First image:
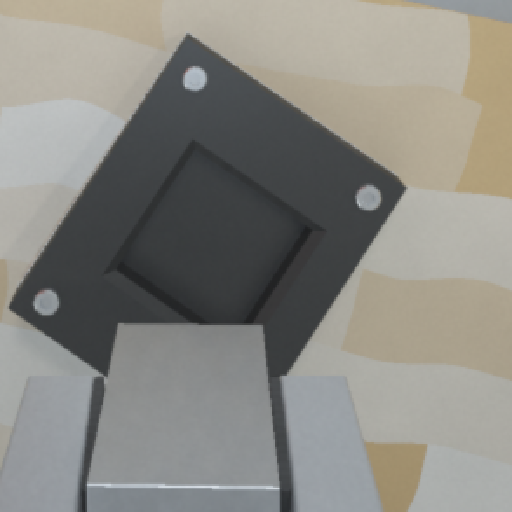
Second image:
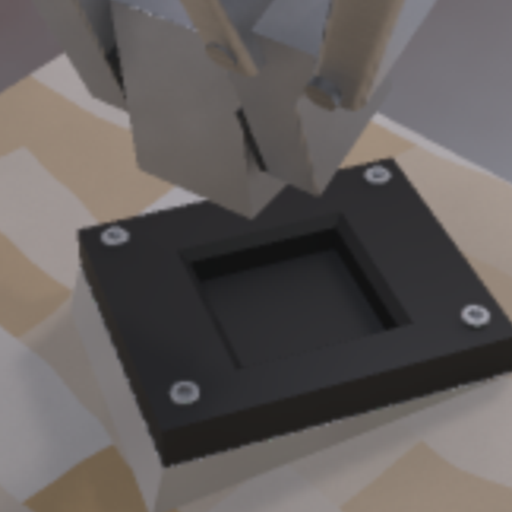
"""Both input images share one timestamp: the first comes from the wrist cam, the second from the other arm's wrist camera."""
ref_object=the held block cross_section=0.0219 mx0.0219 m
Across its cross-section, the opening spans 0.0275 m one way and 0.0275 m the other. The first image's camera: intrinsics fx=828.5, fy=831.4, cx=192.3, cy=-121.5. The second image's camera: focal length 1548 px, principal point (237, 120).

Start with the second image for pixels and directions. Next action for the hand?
Tilt the held block's rear end 4.2° right and 3.7° farther from the camera, pivoting on its leading end. Turn it 34.0° clockwise, as seen from its rear end. Move the held block 8.9 mm right and 4.6 mm farther from the camera. Then guide it straight in.

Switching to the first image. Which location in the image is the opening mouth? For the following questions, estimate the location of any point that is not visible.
(214, 253)

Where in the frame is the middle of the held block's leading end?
(190, 394)

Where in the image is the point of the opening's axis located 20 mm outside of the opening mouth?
(217, 300)

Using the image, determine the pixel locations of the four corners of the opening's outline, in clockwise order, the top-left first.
(195, 151), (314, 233), (234, 357), (114, 273)

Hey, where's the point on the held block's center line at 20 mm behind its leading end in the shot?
(186, 497)

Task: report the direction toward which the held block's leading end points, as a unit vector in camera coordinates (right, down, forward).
[0.02, -0.04, 1.00]

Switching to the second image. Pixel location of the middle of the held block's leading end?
(236, 153)

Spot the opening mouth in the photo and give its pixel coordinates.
(291, 285)

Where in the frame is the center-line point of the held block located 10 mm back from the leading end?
(230, 103)

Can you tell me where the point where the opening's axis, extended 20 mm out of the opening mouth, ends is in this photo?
(292, 192)

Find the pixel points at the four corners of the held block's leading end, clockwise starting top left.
(138, 169), (222, 92), (334, 137), (252, 220)

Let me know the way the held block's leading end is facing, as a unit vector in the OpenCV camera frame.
[0.09, 0.77, 0.63]

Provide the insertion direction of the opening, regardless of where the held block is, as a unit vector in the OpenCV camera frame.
[0.01, 0.81, 0.58]

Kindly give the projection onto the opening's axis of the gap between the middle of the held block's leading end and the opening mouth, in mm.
31.4 mm

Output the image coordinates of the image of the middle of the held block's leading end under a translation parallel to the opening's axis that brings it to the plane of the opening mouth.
(238, 304)

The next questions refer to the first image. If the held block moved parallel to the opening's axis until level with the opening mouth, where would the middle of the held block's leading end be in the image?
(190, 301)

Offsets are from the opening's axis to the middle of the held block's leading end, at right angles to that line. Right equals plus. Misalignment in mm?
-4.8 mm

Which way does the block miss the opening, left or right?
left

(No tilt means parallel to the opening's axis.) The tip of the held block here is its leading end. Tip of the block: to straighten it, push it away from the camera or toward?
Away
